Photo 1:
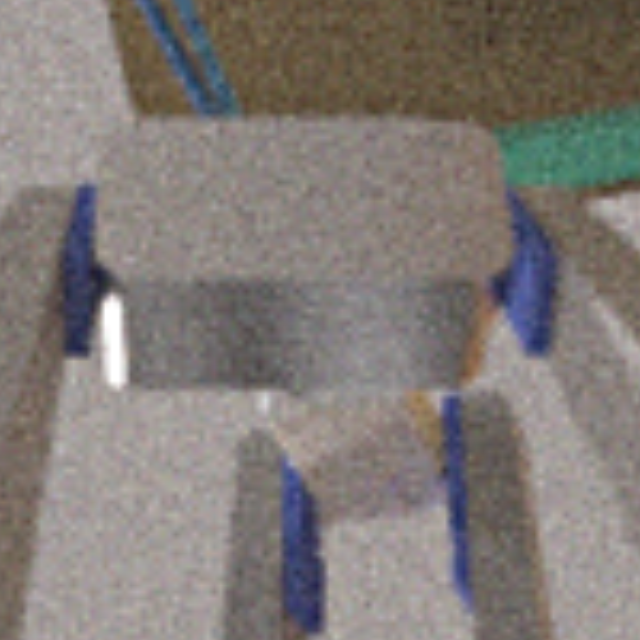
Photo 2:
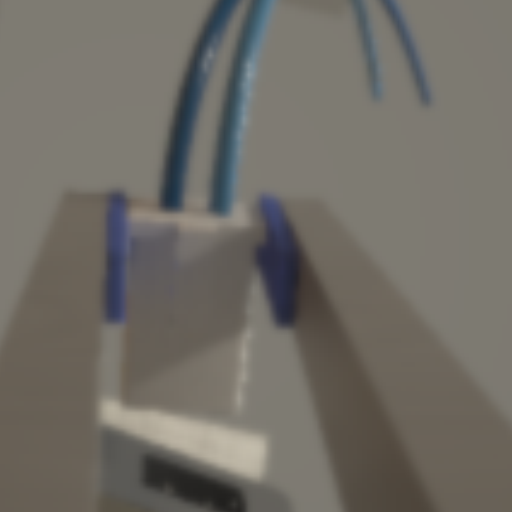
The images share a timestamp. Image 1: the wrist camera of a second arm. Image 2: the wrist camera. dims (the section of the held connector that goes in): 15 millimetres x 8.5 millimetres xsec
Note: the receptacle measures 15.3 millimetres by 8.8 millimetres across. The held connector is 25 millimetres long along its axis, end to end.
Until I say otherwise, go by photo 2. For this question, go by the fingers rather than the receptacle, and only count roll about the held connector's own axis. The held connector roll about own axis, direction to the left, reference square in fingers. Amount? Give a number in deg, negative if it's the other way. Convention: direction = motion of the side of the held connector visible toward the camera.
0.0

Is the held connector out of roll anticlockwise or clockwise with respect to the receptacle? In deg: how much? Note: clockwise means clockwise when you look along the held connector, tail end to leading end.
1.8° anticlockwise

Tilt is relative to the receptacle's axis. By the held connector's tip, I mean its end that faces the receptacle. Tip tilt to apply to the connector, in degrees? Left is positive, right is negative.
+19.1°

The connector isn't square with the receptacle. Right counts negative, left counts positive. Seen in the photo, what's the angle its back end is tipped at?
19.1°

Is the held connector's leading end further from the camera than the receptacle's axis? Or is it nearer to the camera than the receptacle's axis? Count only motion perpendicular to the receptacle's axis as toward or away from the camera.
nearer
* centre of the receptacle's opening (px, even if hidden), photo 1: (265, 309)
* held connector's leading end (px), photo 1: (332, 374)
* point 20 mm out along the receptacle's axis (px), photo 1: (258, 416)
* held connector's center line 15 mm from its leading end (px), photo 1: (368, 441)
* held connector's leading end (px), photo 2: (178, 398)
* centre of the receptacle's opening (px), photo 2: (194, 487)
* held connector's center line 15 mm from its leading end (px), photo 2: (188, 290)
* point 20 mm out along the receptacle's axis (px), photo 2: (259, 364)
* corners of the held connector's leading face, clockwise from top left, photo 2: (120, 381), (234, 387), (239, 416), (120, 410)
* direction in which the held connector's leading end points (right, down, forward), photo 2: [-0.07, 0.94, 0.32]
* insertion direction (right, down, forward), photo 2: [-0.40, 0.86, 0.32]
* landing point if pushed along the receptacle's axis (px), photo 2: (143, 469)
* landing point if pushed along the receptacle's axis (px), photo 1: (341, 310)

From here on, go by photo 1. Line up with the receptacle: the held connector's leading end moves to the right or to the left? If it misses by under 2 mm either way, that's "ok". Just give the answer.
left
